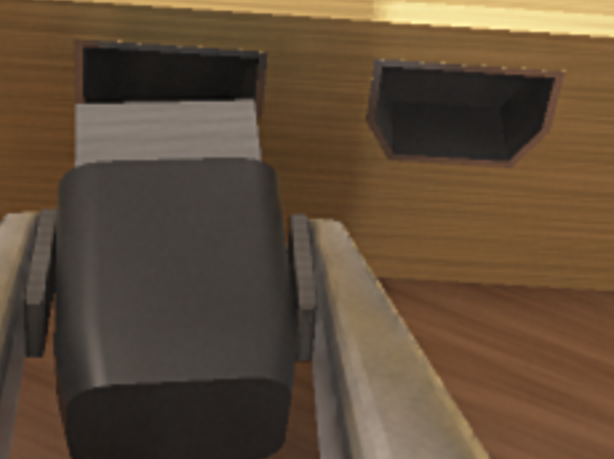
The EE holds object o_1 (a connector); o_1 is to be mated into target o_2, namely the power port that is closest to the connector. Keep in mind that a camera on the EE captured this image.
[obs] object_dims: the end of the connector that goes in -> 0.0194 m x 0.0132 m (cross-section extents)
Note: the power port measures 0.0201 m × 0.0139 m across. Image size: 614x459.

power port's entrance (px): [169, 97]
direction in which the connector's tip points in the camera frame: [-0.11, -0.69, 0.71]
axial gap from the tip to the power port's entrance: 7.3 mm
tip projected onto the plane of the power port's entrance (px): [169, 96]
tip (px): [164, 140]
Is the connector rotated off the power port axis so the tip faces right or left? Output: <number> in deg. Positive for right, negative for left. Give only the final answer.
-7
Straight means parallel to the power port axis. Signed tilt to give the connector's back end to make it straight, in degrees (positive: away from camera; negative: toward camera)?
-5°
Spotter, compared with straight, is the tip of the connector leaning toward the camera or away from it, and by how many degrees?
Toward the camera, 5°
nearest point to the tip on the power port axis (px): [164, 140]
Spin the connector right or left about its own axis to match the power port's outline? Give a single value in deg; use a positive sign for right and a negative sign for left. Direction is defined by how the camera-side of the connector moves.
0
